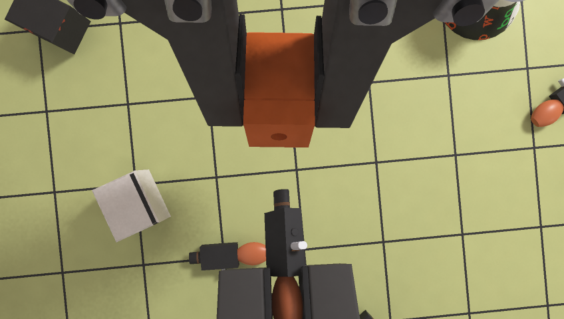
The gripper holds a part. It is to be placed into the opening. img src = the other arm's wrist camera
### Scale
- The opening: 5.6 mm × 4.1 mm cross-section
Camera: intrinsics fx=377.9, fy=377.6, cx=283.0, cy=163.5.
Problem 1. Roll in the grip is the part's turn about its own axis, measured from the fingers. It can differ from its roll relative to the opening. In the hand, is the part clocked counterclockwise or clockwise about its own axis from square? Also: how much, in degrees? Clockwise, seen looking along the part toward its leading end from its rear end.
30.1 degrees clockwise

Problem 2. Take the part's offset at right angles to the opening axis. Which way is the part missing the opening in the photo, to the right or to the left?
It's missing it to the right.

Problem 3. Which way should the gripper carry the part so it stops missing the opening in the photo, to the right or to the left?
It should carry it to the left.

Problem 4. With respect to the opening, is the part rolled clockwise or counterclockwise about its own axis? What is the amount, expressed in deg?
30.1 degrees clockwise

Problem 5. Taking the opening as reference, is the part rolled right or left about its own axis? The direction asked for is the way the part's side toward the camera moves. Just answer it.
right

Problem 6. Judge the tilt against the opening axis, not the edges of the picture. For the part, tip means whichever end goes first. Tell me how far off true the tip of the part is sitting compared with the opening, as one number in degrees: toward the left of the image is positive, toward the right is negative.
3.5°

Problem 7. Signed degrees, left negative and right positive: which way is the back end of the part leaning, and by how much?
+3.5°

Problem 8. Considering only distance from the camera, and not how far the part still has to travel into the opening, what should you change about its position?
Move it closer to the camera

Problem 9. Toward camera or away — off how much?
1 mm away from the camera.

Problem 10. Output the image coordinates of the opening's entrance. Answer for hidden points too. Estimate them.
[278, 136]

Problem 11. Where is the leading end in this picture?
[281, 190]

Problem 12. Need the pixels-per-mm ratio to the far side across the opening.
1.3

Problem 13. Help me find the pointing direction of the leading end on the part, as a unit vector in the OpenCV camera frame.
[-0.05, -0.97, 0.25]

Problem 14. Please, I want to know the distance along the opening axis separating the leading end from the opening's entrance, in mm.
13

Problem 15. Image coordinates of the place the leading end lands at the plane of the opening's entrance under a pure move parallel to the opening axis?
[281, 138]

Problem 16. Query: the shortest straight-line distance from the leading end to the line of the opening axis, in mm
2
